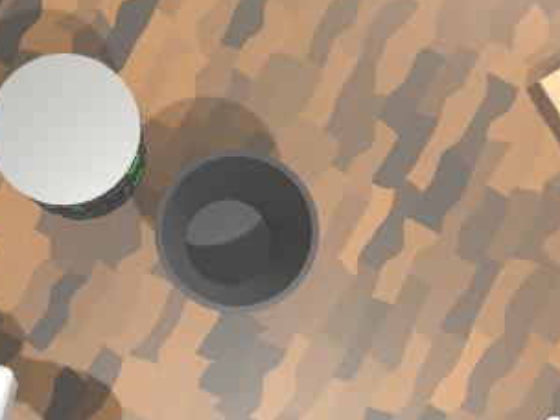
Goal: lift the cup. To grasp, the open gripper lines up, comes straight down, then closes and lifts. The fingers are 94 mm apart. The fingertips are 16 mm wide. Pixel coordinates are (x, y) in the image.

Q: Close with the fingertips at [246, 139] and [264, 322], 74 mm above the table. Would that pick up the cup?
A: Yes.
